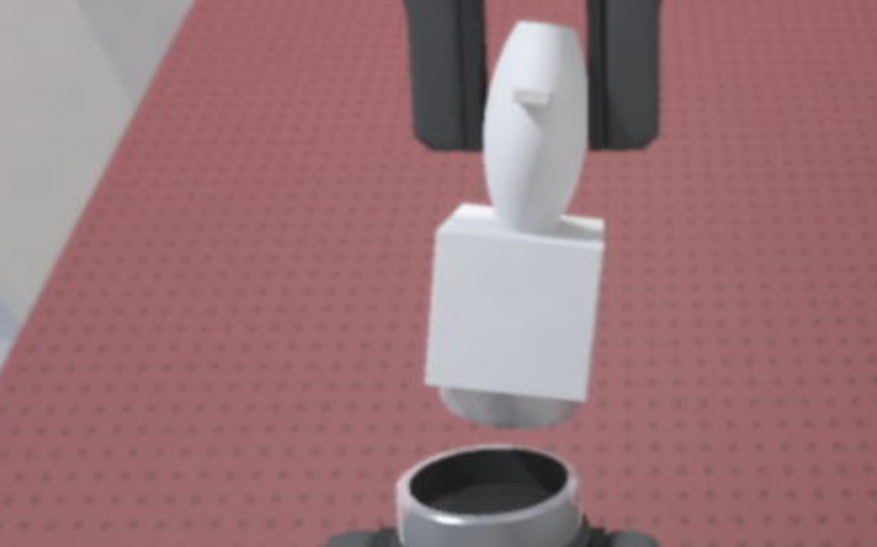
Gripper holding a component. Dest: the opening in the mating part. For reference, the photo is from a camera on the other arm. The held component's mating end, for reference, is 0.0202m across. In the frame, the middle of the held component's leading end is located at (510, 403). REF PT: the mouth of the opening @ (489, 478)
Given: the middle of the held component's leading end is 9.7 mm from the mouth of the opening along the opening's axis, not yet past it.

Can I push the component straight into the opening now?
No. Tilt the component's rear end 7.1° left, pivoting on its leading end. Shift the component 3.4 mm left and 4.2 mm closer to the camera. Then guide it straight in.
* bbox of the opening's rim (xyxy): [408, 447, 568, 515]
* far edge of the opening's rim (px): (489, 448)
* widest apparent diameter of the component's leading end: 132 px
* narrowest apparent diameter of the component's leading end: 47 px
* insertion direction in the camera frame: [0.01, 0.98, 0.22]
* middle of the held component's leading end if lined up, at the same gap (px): (486, 415)
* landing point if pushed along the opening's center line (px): (512, 465)
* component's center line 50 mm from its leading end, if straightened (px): (497, 51)
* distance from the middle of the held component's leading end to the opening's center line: 5.4 mm
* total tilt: 7.1°
